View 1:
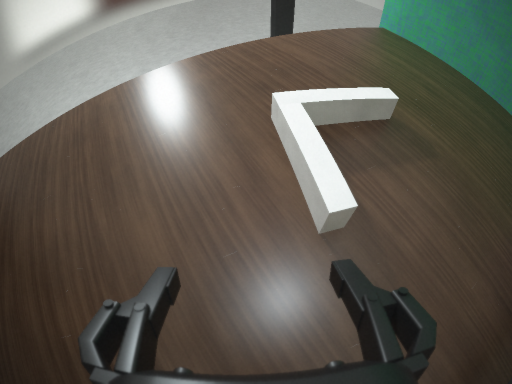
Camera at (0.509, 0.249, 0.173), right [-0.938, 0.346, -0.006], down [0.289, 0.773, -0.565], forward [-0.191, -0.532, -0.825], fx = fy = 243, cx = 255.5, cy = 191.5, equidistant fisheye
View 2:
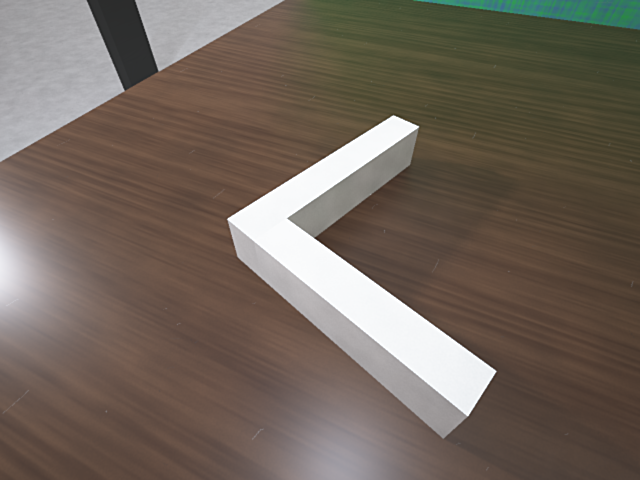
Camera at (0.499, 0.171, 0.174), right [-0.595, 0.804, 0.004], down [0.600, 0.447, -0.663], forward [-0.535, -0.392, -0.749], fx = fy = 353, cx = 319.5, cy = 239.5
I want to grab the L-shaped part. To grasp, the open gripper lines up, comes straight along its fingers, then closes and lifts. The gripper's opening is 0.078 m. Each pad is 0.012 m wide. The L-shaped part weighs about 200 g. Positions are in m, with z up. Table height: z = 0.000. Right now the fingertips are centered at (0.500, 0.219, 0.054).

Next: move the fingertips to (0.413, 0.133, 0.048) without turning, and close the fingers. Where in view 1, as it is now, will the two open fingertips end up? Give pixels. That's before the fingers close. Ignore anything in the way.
(272, 133) and (364, 134)

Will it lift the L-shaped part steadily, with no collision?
No.
